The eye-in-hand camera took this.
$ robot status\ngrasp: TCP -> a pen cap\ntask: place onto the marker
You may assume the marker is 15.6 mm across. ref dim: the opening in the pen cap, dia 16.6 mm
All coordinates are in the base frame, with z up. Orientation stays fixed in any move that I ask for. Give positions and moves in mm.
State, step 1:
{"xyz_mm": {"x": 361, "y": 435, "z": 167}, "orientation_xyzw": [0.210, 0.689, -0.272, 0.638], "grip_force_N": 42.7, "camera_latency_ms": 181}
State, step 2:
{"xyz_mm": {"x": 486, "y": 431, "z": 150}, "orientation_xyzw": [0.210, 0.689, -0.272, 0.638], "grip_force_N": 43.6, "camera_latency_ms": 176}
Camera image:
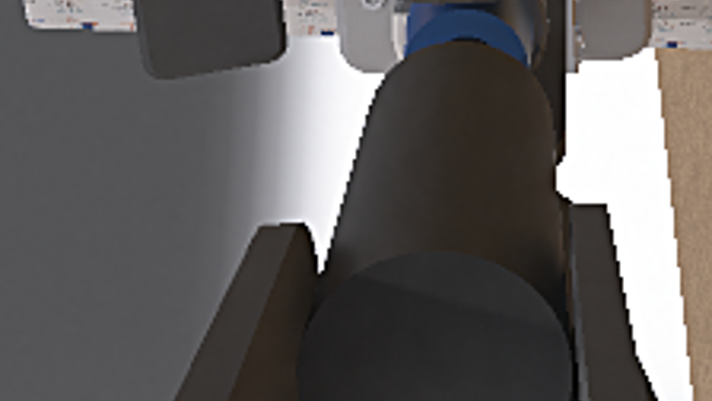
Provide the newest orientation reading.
[0.210, 0.689, -0.272, 0.638]
